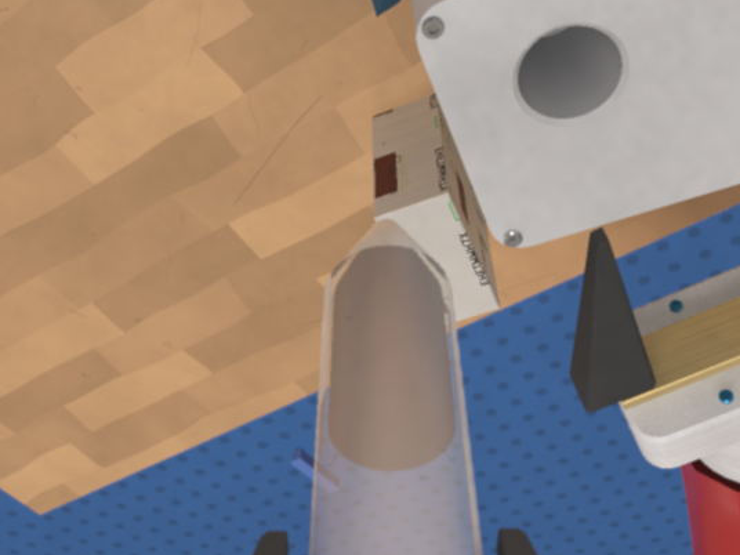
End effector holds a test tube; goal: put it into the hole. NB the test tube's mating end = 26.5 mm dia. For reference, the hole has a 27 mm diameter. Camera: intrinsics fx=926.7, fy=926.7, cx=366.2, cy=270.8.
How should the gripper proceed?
Tilt the test tube's rear end 3 degrees to the far side, pivoting on its leading end. Shift the test tube 50 mm right. Then guide it straight in.
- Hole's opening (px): (570,76)
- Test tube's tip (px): (386,230)
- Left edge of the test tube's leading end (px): (372,233)
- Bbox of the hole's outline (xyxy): [518, 28, 623, 121]
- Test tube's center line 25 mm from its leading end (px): (388,300)
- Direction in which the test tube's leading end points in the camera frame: [0.00, -0.61, 0.79]
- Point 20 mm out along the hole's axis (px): (585,117)
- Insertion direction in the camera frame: [-0.01, -0.65, 0.76]
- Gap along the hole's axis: 49 mm
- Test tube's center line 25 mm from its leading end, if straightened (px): (389,305)
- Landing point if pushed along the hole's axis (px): (381,117)
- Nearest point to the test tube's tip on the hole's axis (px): (609,186)
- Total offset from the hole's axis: 50 mm
